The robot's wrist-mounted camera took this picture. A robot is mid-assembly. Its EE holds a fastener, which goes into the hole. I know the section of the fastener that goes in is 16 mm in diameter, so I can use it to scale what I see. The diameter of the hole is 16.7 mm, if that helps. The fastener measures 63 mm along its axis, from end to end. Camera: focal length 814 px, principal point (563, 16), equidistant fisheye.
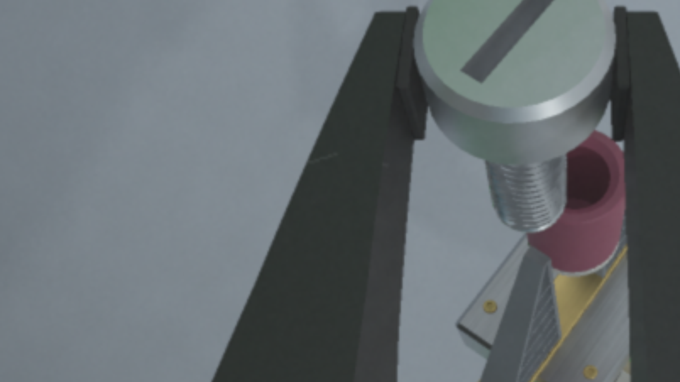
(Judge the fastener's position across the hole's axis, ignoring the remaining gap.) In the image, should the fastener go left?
No
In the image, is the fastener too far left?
Yes
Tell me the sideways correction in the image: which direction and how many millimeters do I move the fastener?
Right, 10.4 mm
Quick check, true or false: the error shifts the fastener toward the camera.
True
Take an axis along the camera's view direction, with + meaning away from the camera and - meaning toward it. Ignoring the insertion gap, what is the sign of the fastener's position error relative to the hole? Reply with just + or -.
-
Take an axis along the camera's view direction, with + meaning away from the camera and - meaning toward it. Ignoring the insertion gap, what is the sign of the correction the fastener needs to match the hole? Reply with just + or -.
+
